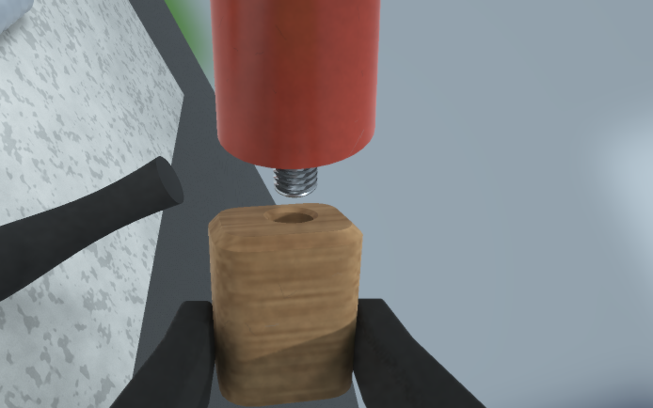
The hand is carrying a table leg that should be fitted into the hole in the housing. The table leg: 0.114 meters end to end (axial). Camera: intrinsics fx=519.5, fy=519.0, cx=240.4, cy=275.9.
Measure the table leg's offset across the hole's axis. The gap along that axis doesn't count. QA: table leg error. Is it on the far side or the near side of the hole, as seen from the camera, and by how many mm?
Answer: Near side, 1.2 mm
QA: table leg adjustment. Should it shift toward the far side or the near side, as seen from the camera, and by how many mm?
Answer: Far side, 1.2 mm
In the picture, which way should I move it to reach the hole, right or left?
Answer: left
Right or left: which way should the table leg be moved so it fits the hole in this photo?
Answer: left
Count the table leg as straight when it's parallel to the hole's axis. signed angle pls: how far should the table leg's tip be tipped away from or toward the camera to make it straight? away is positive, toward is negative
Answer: -21°
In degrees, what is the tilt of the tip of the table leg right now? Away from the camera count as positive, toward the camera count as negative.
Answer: +21°
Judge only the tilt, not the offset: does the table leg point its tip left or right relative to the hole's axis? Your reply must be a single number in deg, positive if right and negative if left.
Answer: 1
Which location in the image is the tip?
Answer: (295, 185)
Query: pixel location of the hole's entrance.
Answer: (290, 214)
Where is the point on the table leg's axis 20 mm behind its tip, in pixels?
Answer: (294, 100)
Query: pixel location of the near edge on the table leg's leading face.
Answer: (295, 198)
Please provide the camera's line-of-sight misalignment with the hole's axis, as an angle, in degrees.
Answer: 73
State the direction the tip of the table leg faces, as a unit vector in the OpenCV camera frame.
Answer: [0.08, 0.71, 0.70]
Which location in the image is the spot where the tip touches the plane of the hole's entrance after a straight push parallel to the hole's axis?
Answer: (294, 216)
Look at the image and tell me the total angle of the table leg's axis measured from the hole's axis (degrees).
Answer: 21
